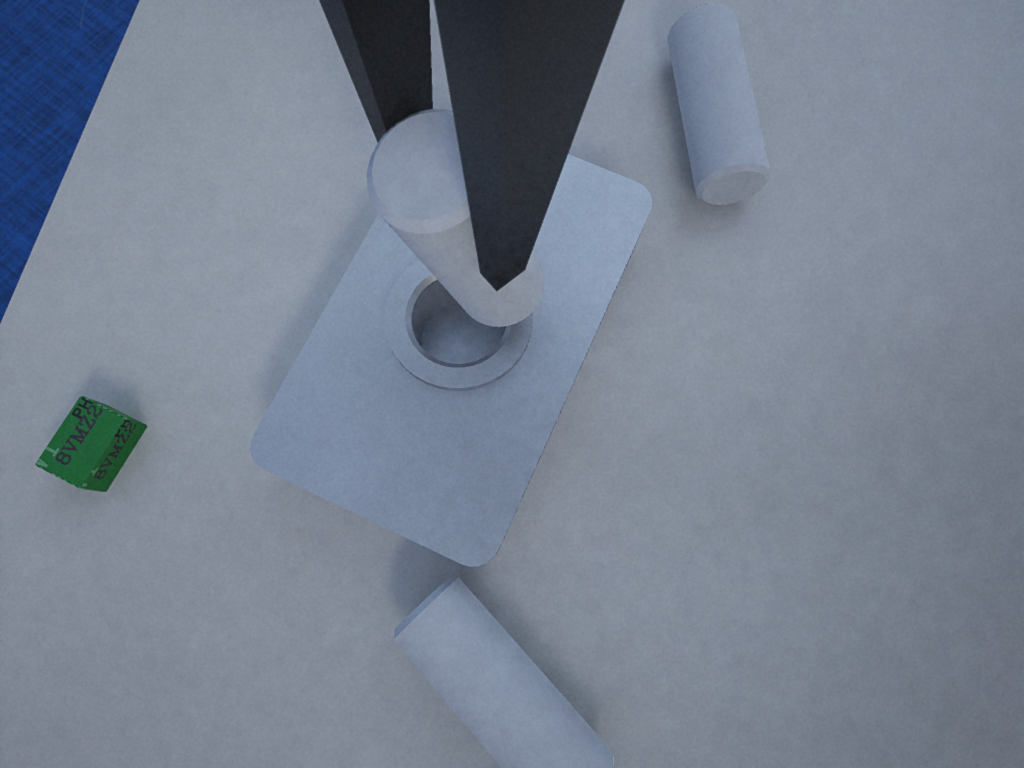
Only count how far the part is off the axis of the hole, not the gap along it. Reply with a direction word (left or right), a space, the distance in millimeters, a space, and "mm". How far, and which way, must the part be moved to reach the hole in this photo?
left 14 mm
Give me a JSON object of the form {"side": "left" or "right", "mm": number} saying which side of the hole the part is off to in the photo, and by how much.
{"side": "right", "mm": 14}
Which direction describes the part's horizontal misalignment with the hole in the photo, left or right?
Right
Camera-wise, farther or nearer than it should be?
Farther
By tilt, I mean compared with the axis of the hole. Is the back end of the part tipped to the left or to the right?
left
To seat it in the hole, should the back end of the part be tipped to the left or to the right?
right
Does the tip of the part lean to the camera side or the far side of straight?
It leans to the far side, by 2.6°.
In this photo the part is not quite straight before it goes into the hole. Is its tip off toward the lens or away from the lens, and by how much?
Away from the lens, 2.6°
